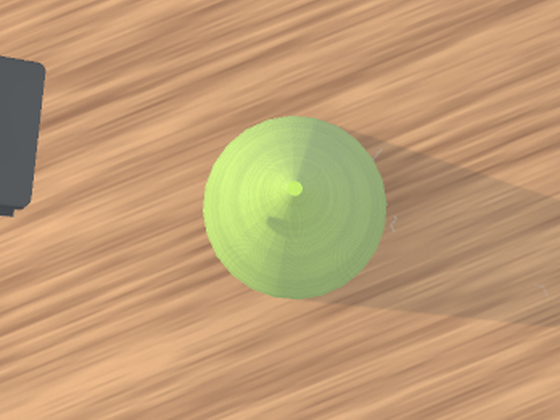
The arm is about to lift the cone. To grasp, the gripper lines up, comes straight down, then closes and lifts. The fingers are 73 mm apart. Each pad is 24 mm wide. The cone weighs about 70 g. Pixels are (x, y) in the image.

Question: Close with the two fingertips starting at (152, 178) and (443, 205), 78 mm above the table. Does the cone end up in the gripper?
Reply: Yes
